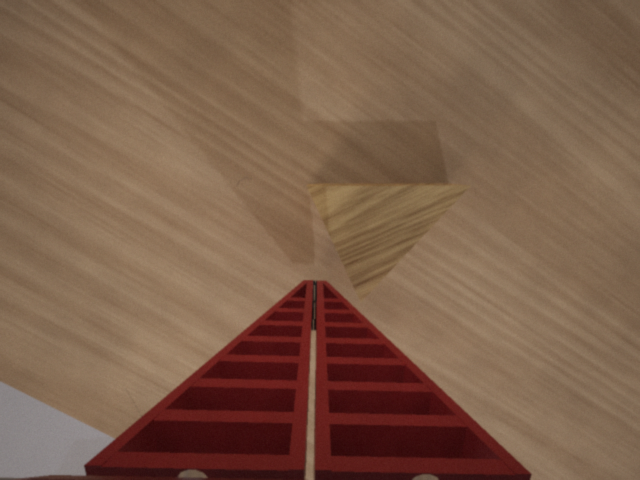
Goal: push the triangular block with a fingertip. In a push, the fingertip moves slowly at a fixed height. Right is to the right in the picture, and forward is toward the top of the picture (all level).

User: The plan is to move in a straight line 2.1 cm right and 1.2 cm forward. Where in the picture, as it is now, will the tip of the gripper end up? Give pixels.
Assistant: (361, 264)

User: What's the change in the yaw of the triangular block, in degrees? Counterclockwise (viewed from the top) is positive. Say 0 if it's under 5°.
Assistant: 22
